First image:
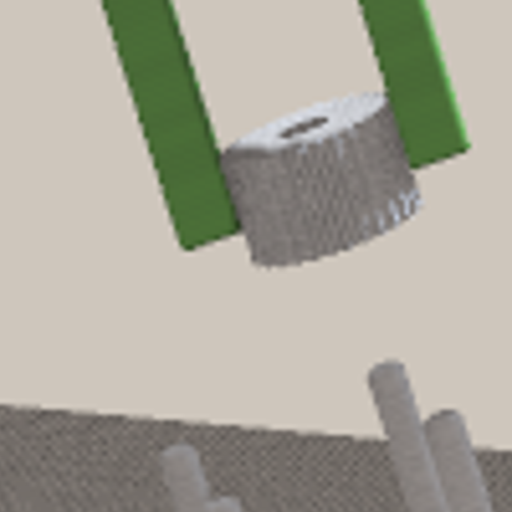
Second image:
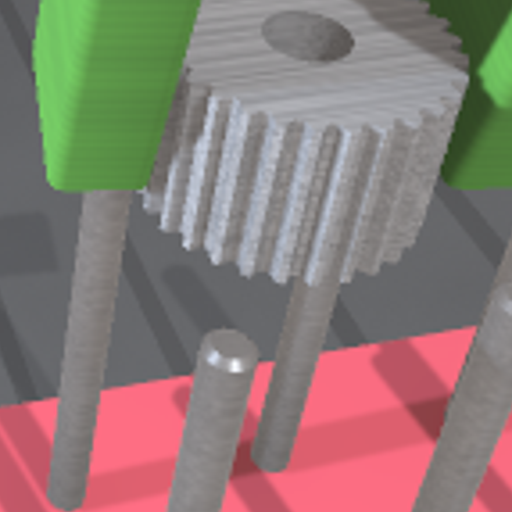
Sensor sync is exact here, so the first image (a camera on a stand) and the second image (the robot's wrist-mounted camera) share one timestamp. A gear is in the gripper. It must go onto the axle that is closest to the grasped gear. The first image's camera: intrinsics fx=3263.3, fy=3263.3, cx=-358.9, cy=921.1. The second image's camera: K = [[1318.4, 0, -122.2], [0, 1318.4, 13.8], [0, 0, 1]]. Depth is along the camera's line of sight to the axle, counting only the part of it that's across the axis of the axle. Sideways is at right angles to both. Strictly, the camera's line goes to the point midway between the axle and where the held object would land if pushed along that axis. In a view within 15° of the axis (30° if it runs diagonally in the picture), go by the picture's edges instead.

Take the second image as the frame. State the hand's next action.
It's lined up and straight, so guide it straight on.
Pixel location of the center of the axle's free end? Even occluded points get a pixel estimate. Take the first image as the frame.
x=383, y=366
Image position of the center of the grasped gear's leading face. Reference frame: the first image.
x=336, y=232
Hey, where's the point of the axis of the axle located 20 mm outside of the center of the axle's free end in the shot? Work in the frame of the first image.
x=339, y=231
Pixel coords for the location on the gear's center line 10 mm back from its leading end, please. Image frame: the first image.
x=314, y=163
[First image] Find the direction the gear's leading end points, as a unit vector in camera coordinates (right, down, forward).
[0.37, 0.86, 0.35]
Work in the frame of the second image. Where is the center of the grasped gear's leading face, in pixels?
x=273, y=182
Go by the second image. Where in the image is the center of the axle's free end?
x=231, y=344
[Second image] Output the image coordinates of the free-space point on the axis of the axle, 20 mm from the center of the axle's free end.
x=268, y=181
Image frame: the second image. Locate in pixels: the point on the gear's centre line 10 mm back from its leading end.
x=295, y=87
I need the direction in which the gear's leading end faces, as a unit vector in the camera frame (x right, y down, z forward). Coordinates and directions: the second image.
[0.00, 0.82, 0.57]
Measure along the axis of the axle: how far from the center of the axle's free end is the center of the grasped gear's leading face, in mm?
20.1 mm
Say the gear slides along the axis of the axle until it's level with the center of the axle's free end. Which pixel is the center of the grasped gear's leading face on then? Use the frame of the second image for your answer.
x=235, y=345
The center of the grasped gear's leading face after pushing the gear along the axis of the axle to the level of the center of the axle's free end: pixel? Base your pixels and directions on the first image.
x=380, y=367
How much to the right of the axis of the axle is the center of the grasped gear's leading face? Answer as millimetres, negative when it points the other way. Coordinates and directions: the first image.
-0.4
